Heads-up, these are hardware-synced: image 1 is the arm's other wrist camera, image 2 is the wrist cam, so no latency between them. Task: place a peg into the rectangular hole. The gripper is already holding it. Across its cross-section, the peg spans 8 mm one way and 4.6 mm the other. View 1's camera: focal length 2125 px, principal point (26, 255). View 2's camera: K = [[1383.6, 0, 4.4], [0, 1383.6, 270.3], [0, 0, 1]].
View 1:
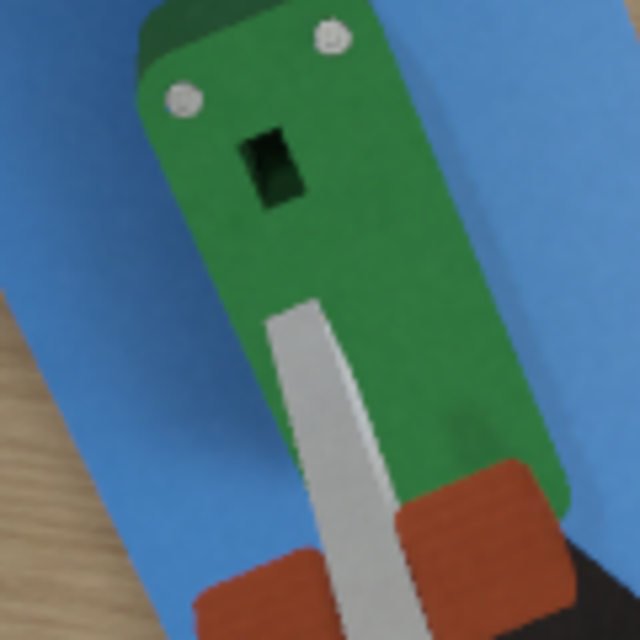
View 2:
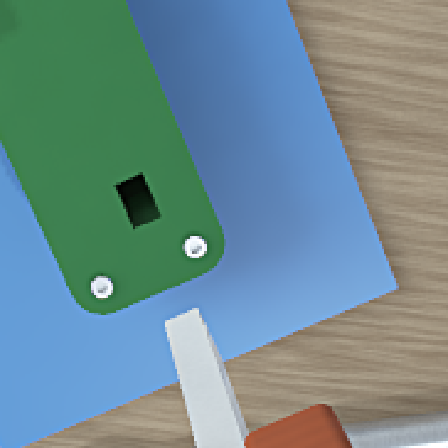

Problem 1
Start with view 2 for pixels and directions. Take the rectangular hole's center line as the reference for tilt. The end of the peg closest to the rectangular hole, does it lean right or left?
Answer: It leans right.

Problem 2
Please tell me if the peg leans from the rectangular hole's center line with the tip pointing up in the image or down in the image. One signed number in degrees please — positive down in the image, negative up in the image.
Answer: -1

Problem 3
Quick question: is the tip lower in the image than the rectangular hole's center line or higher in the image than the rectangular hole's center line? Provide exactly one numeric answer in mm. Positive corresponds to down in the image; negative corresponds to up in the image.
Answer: 2.7

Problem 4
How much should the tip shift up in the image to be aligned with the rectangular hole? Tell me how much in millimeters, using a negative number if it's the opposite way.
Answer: 2.7

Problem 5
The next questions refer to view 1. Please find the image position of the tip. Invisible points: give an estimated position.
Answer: (308, 348)

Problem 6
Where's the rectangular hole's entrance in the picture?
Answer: (272, 169)

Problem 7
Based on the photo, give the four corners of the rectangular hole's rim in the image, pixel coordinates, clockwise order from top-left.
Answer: (235, 144), (279, 126), (307, 193), (264, 211)

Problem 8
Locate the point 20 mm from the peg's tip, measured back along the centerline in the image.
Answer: (336, 438)

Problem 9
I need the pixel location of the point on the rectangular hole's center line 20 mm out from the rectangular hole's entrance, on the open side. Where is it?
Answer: (282, 220)

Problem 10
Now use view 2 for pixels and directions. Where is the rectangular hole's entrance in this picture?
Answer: (138, 201)

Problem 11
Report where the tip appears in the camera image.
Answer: (193, 339)

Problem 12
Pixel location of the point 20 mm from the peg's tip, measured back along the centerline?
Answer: (211, 399)

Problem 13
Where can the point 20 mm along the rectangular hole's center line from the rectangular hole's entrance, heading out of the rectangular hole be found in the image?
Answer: (150, 230)

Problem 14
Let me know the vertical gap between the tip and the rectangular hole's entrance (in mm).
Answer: 65.5

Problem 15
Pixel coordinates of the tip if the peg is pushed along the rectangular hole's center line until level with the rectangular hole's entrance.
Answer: (142, 216)

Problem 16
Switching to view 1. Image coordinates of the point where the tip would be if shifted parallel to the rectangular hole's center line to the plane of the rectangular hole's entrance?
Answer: (266, 145)
